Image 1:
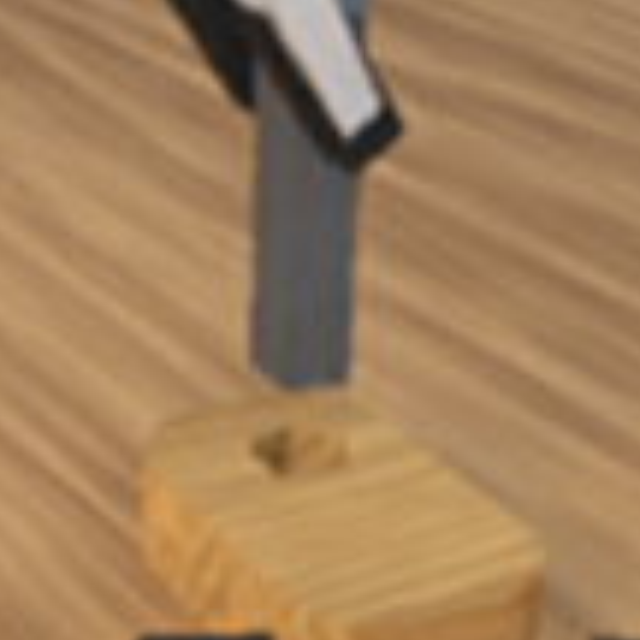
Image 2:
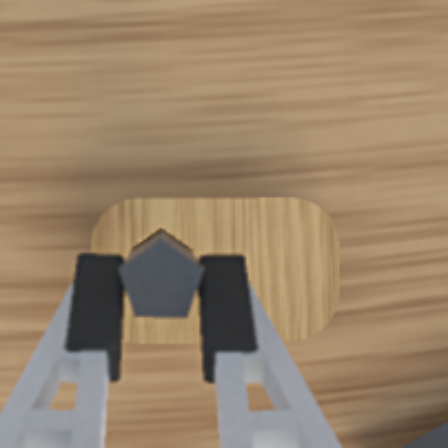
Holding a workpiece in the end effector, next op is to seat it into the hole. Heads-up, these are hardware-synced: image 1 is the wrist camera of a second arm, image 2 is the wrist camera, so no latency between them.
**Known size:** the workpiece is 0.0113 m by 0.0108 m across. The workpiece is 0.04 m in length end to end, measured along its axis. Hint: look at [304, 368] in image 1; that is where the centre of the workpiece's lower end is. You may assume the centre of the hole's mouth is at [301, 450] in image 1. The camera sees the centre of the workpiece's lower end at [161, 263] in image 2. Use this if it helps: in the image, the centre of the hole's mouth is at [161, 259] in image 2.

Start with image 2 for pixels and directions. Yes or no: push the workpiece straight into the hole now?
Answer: Yes. It's lined up and straight, so guide it straight in.
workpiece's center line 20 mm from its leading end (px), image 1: [311, 191]
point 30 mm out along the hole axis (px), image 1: [312, 190]
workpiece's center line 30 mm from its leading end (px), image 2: [161, 276]
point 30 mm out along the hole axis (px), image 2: [160, 271]
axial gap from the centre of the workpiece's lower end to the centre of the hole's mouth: 9.9 mm
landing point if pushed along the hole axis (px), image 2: [161, 260]
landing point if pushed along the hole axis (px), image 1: [301, 451]
